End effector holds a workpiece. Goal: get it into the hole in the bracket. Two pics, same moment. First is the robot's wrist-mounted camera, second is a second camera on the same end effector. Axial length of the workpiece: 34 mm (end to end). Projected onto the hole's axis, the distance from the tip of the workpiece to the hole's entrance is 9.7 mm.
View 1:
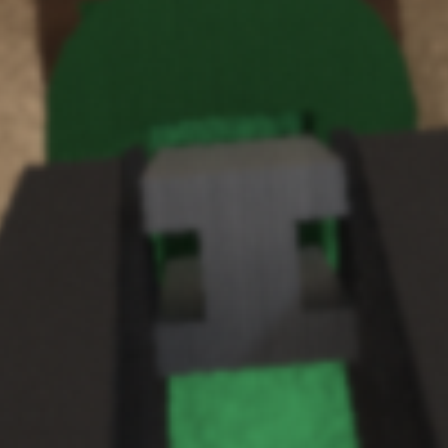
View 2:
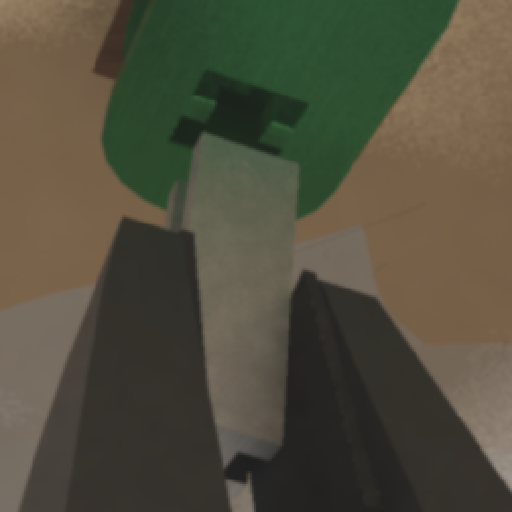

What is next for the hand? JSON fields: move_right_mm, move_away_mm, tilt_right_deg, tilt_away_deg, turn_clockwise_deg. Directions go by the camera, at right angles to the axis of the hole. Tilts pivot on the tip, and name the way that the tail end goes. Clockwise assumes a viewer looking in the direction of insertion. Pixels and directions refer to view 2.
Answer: {"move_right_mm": -0.2, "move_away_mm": 0.7, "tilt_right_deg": 0, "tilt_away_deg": 0, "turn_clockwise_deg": 0}
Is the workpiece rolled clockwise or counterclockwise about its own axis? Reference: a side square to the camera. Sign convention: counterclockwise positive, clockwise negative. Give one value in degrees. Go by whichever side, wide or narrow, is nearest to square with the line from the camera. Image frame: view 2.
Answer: -16.3
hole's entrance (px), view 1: x=237, y=198
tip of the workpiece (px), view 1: x=240, y=218
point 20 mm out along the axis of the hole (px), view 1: x=242, y=221
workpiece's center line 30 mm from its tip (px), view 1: x=249, y=262
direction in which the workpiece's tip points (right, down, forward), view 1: [0.06, 0.10, 0.99]
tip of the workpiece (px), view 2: x=232, y=179
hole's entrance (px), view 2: x=237, y=123
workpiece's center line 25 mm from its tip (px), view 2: x=210, y=367
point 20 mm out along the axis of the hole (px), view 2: x=222, y=254
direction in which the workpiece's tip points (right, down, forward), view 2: [0.15, -0.67, 0.73]
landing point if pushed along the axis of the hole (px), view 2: x=240, y=120
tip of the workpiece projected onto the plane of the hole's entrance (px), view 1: x=238, y=206
